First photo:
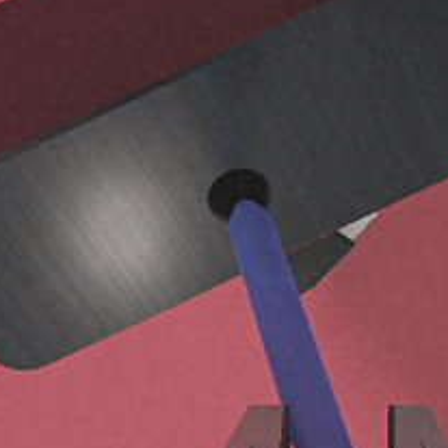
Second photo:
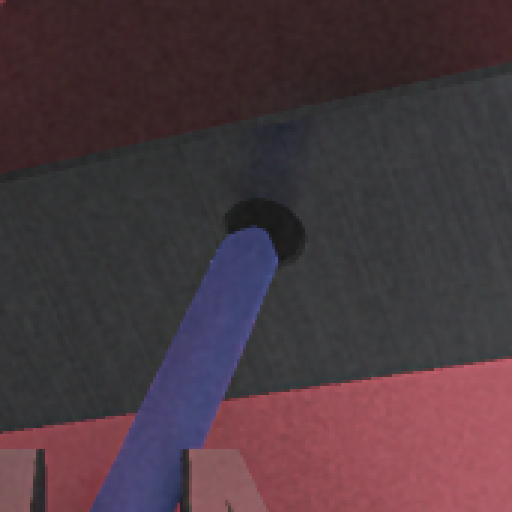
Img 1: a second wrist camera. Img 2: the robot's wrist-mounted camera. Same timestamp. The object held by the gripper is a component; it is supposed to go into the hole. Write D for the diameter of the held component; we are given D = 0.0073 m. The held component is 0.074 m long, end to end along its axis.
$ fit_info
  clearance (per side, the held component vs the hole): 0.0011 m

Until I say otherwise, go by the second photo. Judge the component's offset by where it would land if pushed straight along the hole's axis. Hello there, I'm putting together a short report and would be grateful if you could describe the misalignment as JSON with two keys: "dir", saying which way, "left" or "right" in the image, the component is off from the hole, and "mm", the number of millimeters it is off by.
{"dir": "left", "mm": 0.6}

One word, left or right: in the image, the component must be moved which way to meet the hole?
right

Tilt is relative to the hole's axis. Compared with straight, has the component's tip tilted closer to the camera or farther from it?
Farther from the camera.

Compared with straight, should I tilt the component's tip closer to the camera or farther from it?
Closer to the camera.

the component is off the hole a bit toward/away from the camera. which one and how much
toward, 0.8 mm

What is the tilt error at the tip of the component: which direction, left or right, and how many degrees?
Right, 3.6°
